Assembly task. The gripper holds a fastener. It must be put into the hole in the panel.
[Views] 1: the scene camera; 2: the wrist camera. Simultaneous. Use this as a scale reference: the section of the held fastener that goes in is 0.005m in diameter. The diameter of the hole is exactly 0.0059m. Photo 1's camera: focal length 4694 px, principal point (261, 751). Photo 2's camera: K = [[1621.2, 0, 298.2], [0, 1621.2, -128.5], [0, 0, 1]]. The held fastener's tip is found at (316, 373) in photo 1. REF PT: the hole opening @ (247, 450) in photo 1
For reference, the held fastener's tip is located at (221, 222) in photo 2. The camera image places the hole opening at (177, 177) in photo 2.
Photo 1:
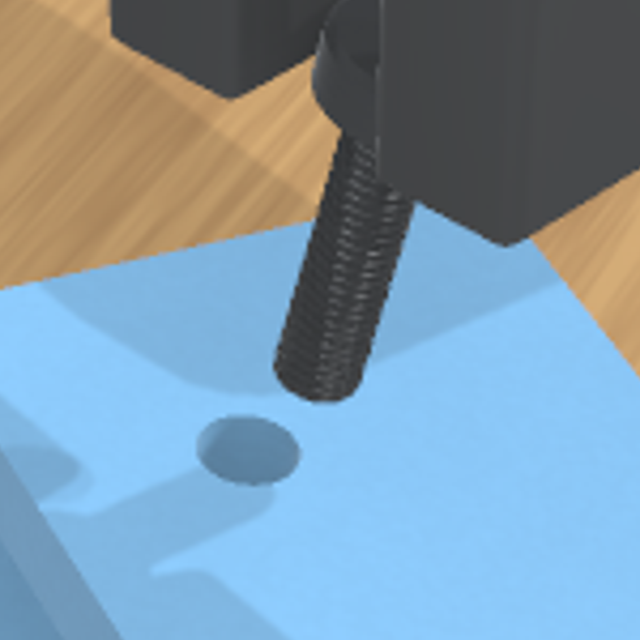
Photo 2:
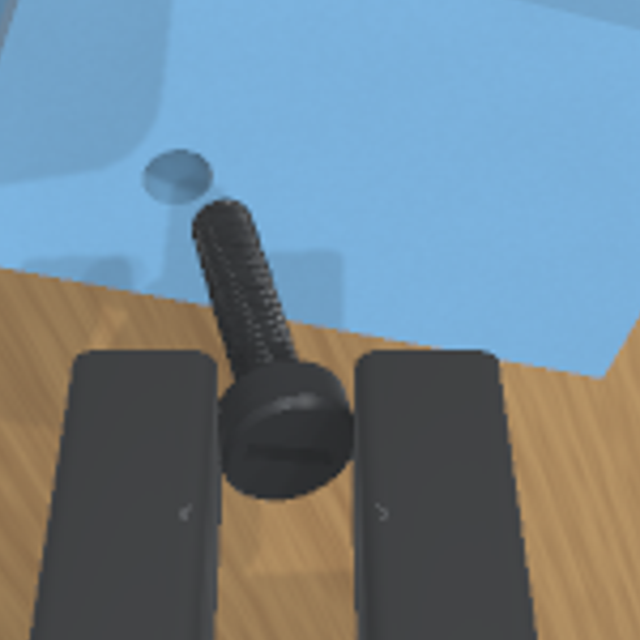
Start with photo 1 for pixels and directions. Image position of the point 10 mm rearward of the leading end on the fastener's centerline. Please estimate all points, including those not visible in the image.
(357, 239)

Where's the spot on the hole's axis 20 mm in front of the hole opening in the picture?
(287, 162)

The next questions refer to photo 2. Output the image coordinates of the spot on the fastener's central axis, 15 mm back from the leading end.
(262, 358)

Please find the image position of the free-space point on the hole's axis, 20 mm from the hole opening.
(191, 358)

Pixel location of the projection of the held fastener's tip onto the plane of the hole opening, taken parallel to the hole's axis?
(214, 164)

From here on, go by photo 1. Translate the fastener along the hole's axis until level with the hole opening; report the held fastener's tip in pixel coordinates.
(301, 470)

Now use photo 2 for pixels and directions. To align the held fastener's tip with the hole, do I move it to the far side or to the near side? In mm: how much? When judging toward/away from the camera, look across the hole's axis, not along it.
0.9 mm to the far side

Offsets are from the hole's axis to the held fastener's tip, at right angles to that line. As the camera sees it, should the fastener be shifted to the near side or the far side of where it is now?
the far side

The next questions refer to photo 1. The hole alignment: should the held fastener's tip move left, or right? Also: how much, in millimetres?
3.1 mm left
